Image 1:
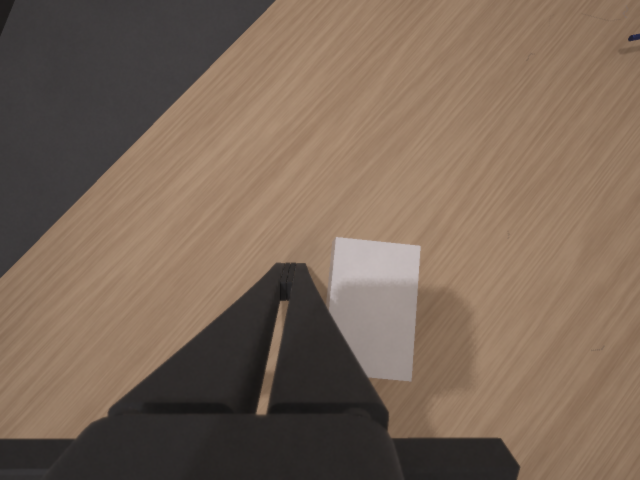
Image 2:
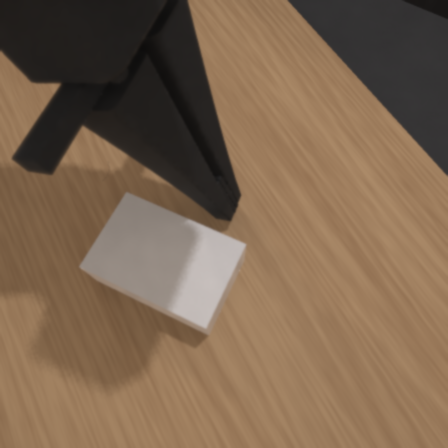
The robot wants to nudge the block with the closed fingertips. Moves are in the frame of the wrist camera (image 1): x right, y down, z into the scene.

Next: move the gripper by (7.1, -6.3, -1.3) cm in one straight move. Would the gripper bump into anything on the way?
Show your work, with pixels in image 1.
Path of the gripper's tip: (290, 270) to (448, 131)
Height above the table: 0.6 cm to 2.6 cm
After 1.3 cm, a finger hits the block at (332, 273).
Answer: Yes
